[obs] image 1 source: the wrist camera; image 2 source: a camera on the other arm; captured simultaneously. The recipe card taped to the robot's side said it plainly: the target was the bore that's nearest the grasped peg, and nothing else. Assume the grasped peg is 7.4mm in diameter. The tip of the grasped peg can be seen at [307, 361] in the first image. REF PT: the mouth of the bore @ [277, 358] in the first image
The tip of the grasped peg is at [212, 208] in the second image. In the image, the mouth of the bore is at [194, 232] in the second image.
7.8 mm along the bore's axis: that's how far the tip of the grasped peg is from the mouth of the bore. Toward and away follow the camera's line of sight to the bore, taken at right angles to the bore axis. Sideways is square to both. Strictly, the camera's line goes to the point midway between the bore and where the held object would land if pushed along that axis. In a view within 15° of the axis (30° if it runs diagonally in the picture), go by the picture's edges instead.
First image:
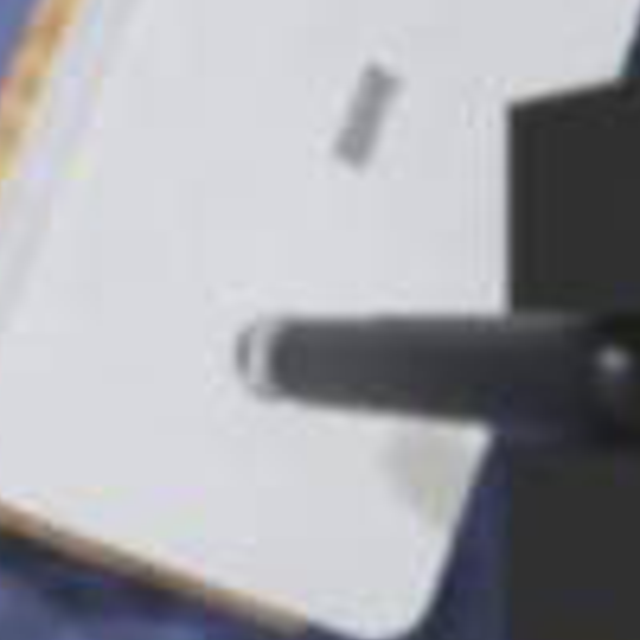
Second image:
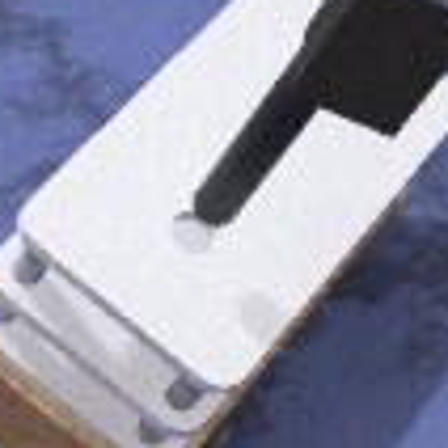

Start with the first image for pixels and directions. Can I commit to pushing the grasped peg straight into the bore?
Yes. It's lined up and straight, so guide it straight in.
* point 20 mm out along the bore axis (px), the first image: [359, 363]
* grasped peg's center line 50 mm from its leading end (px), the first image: [579, 376]
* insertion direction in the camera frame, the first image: [-0.42, 0.03, 0.91]
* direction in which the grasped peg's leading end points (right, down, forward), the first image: [-0.42, 0.03, 0.91]
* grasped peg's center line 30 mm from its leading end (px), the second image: [288, 107]
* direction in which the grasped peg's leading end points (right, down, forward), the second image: [-0.49, 0.51, 0.70]
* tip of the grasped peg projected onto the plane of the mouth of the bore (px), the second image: [194, 232]
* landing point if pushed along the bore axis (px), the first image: [277, 359]
